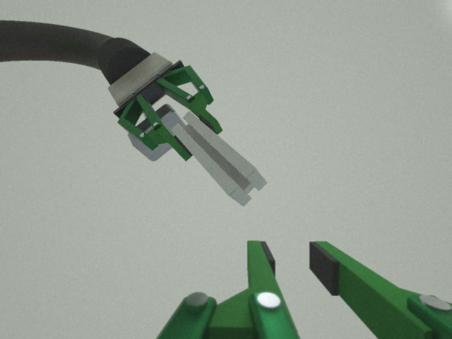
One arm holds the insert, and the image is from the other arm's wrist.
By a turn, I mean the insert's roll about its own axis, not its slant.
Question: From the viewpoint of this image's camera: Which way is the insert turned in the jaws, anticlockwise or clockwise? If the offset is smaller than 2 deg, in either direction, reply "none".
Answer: Anticlockwise
